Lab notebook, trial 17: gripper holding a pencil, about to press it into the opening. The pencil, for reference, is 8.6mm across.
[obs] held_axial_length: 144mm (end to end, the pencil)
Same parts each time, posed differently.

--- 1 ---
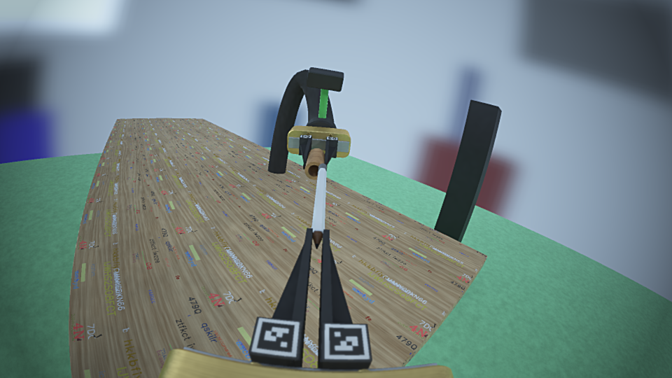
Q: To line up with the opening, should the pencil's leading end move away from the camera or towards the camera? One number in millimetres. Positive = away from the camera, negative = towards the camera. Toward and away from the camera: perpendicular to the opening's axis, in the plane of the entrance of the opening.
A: +7.2
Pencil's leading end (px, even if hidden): (322, 166)
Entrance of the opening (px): (314, 170)
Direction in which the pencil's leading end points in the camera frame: [-0.02, -0.41, 0.91]

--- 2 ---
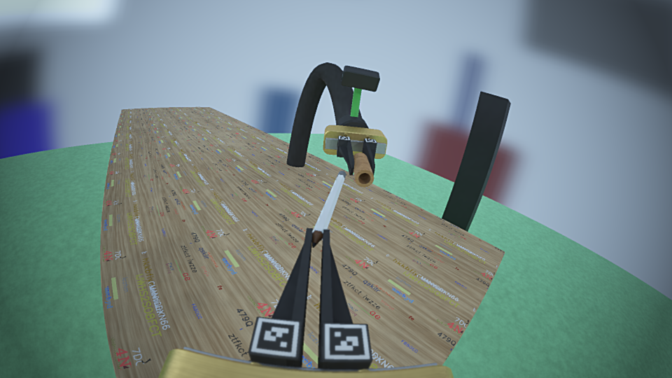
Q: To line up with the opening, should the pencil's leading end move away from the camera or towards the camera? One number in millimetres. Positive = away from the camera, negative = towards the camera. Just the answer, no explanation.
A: +10.6
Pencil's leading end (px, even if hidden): (342, 174)
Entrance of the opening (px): (364, 178)
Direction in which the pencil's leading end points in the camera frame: [0.14, -0.35, 0.93]

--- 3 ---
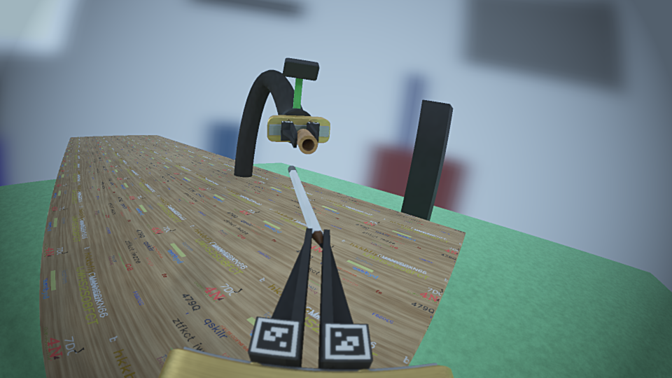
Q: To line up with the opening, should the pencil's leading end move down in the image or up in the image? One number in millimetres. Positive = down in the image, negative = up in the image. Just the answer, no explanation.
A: -23.2
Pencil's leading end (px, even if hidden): (291, 168)
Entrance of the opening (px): (308, 145)
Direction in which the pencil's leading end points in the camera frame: [-0.28, -0.39, 0.88]
